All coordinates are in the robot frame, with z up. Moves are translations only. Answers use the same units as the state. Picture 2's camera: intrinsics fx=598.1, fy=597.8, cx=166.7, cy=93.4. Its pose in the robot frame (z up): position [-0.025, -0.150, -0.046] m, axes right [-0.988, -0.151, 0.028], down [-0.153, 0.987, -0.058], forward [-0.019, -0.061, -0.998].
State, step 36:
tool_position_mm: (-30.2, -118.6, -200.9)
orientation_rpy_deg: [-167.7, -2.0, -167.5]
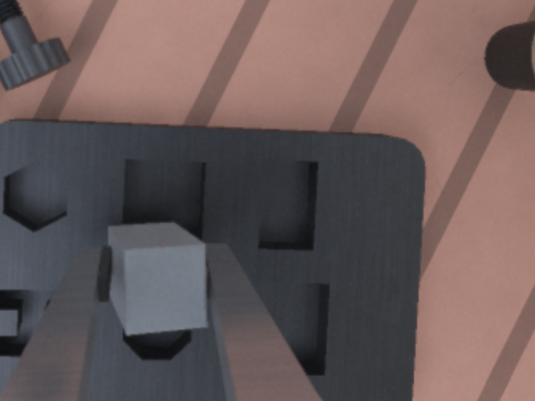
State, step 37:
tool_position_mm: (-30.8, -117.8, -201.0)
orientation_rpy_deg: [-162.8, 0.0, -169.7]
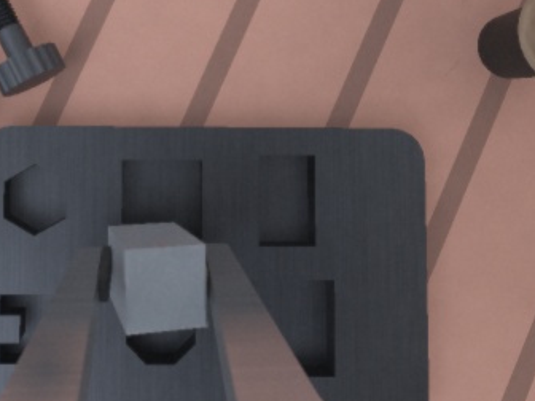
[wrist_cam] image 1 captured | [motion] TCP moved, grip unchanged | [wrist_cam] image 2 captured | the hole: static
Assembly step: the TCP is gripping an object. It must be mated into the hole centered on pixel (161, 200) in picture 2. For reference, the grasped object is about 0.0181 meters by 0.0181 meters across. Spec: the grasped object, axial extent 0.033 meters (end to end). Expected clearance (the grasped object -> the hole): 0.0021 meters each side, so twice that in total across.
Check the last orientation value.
[-162.8, 0.0, -169.7]
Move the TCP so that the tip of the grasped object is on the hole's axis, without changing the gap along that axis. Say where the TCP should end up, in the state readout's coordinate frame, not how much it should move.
(-34.0, -133.6, -201.0)
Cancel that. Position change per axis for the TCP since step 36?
(-0.6, 0.8, -0.1)
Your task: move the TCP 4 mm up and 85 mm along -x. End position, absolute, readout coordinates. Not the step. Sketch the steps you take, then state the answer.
Now at (-30.8, -117.8, -201.0)
Move by (-85.0, 0.0, 4.0)
x: -30.8 - 85.0 = -115.8
y: -117.8 + 0.0 = -117.8
z: -201.0 + 4.0 = -197.0
Answer: (-115.8, -117.8, -197.0)
